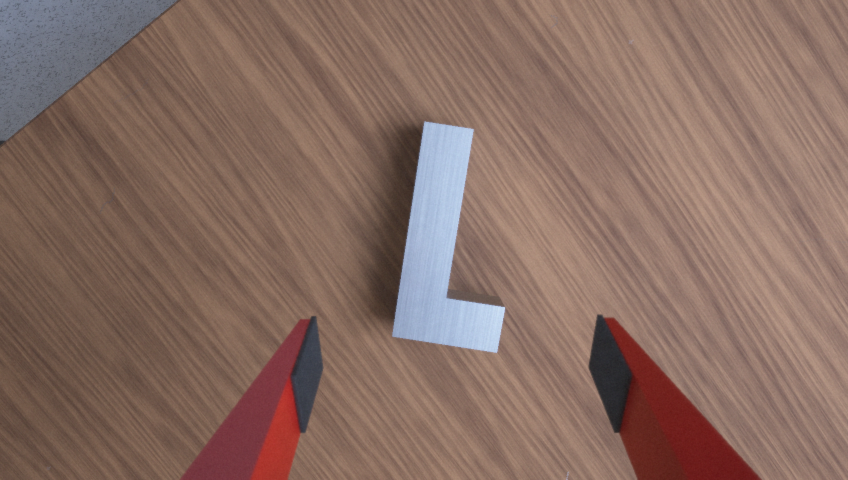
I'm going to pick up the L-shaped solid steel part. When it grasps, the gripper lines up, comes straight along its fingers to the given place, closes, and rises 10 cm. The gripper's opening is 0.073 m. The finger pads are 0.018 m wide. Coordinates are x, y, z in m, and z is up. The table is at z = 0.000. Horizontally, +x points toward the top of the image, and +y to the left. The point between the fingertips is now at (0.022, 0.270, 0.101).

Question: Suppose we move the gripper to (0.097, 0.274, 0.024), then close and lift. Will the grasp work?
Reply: No.

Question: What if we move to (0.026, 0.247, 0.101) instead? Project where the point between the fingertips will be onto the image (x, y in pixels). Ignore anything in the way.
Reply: (542, 325)
